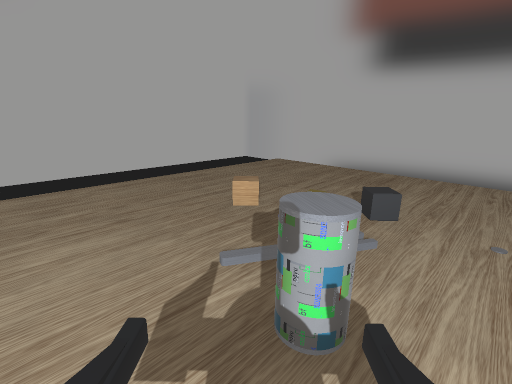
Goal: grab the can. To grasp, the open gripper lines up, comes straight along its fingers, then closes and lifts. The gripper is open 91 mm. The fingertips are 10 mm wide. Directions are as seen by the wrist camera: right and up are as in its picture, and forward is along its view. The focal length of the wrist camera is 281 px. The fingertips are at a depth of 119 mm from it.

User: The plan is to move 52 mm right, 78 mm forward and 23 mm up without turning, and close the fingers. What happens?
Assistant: The fingers miss it, and close on air.
